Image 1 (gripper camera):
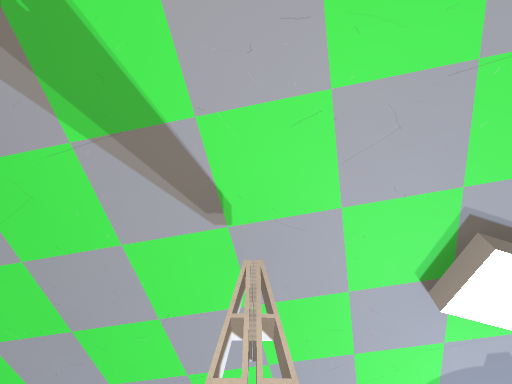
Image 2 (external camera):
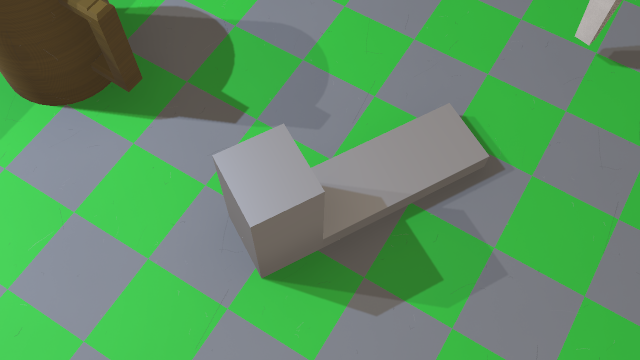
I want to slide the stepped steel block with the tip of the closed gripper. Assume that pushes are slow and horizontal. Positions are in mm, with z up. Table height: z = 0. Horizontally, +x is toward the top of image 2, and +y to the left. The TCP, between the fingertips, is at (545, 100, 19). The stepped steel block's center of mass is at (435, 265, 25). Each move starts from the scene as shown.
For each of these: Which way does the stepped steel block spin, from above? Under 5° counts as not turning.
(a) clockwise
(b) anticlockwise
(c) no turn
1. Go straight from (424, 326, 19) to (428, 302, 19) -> c
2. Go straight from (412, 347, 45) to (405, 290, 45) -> b
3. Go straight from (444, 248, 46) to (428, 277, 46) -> c
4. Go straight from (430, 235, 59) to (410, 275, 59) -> a
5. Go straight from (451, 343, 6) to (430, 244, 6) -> b
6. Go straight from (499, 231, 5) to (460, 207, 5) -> a
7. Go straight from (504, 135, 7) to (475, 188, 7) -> c
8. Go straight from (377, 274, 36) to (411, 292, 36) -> a
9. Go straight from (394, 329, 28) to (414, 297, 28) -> c
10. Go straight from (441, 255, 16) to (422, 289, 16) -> c
